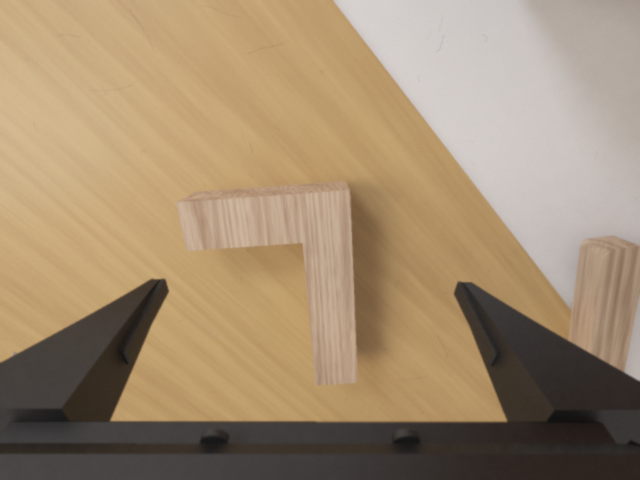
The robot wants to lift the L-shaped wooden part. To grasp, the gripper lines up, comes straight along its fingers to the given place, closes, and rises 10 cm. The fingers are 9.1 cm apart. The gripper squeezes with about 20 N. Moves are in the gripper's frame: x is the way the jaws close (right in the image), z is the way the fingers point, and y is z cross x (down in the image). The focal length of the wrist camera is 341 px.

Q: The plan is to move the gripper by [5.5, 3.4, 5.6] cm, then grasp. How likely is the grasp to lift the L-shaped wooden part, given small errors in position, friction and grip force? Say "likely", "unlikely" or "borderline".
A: unlikely

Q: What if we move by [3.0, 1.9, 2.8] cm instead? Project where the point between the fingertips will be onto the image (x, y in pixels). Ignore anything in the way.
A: [383, 276]

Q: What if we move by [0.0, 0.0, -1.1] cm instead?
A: [312, 311]

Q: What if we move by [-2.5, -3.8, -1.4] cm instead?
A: [196, 195]

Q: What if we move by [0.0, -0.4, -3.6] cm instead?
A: [311, 379]
